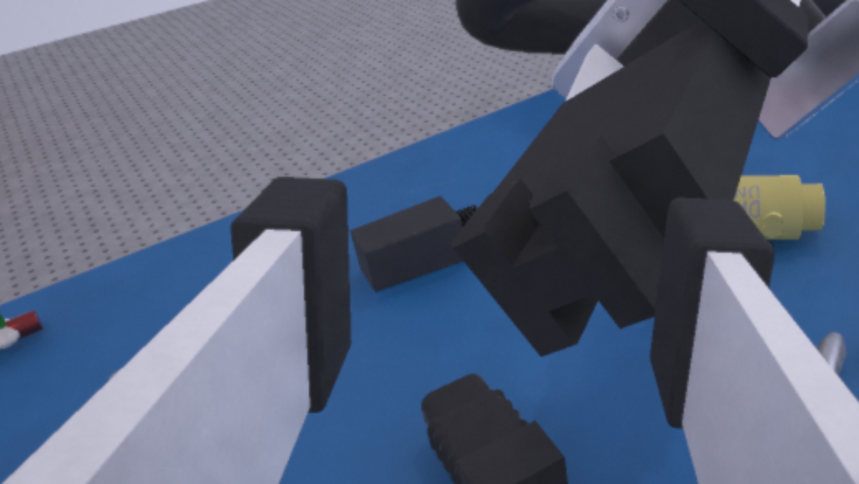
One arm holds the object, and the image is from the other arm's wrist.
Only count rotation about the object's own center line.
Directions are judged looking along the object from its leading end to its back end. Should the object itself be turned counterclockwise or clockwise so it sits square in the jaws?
Counterclockwise

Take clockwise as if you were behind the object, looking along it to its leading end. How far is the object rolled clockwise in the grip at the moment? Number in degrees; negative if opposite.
-16

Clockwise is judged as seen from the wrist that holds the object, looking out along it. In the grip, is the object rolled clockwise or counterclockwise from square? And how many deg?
Counterclockwise, 16°

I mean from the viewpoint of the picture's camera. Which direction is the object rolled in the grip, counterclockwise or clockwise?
Clockwise
